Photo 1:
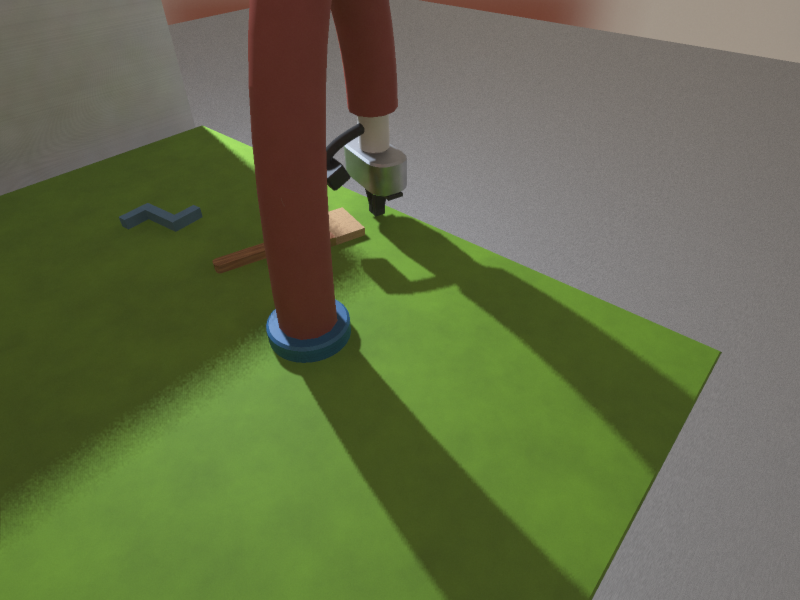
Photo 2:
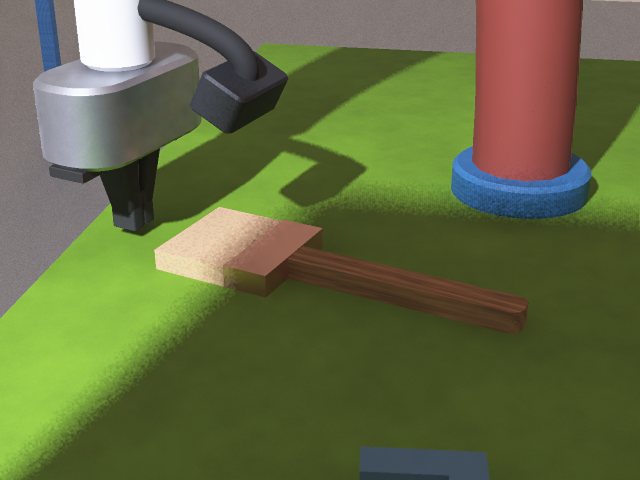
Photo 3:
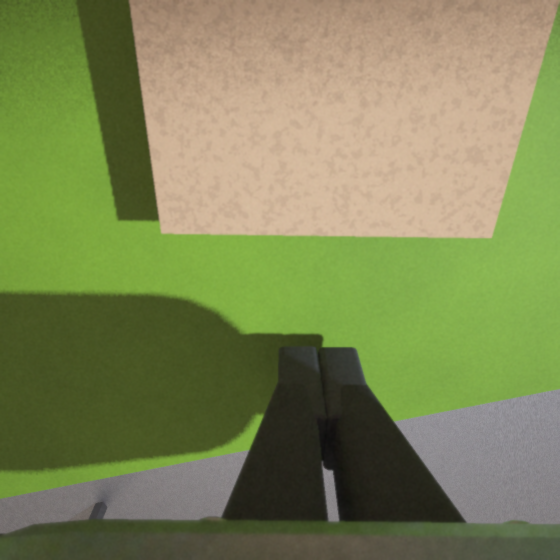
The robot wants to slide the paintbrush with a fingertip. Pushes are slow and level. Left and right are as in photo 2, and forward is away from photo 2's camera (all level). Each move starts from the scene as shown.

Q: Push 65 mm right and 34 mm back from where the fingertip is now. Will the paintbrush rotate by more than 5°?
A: No

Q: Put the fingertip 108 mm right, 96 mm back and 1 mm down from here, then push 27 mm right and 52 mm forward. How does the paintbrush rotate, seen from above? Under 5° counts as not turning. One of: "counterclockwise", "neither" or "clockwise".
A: counterclockwise

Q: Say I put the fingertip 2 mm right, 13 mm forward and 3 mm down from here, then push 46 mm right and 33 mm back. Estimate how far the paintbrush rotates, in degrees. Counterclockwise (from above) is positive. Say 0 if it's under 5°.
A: 0

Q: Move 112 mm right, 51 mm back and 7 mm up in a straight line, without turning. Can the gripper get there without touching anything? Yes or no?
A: No

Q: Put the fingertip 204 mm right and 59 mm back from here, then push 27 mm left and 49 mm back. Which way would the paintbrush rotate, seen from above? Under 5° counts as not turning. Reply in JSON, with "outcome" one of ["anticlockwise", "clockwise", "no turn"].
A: {"outcome": "clockwise"}

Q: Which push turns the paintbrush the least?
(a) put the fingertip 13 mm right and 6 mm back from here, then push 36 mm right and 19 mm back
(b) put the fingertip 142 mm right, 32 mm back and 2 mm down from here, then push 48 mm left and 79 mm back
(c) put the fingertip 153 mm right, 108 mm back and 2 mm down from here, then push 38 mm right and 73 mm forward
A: (a)

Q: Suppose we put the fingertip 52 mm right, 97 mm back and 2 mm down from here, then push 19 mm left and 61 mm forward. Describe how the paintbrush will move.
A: It slides, and turns clockwise by about 15° (seen from above).

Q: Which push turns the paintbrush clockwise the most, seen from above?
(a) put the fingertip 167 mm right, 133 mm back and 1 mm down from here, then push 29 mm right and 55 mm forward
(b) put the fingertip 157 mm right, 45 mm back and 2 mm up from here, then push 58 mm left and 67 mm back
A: (b)

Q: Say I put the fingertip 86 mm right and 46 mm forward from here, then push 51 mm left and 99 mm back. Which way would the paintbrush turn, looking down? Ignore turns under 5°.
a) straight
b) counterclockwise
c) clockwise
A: b

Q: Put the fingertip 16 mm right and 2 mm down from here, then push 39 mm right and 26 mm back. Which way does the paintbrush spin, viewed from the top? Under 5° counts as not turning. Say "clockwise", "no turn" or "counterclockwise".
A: no turn

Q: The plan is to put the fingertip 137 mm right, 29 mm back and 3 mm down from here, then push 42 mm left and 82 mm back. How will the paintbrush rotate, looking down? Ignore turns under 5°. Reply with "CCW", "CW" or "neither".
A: CW

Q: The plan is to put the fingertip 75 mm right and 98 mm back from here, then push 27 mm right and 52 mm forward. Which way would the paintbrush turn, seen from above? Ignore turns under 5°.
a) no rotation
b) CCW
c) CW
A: a

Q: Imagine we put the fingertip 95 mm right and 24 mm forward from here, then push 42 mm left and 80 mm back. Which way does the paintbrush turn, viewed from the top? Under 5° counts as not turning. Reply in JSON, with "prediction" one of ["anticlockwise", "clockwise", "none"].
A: {"prediction": "anticlockwise"}

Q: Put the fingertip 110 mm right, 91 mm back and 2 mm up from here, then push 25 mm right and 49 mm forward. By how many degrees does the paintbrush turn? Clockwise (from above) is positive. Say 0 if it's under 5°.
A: -28
